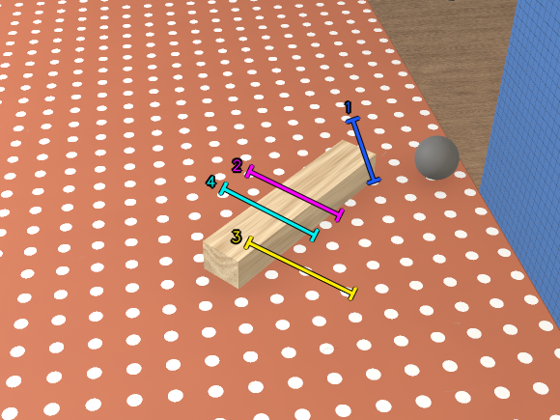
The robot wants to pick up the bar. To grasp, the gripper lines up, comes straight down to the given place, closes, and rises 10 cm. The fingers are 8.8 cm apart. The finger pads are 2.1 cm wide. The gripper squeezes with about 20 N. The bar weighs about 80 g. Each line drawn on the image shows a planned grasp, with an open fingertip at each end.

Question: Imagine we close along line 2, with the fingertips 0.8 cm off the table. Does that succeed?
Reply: Yes
